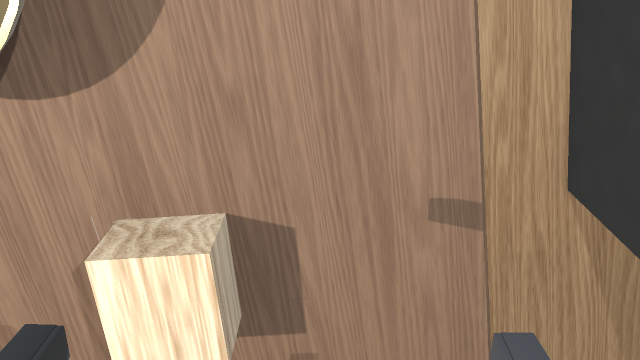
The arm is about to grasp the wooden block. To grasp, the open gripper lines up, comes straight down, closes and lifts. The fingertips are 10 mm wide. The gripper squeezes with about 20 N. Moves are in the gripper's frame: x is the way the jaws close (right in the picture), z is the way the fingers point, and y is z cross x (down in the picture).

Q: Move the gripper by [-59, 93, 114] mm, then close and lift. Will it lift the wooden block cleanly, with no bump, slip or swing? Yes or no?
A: No

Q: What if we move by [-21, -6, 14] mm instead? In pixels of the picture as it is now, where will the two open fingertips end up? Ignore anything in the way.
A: [9, 288] and [400, 294]

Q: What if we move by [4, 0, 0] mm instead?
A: [82, 340] and [505, 348]

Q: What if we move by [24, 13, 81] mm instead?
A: [223, 232] and [488, 236]
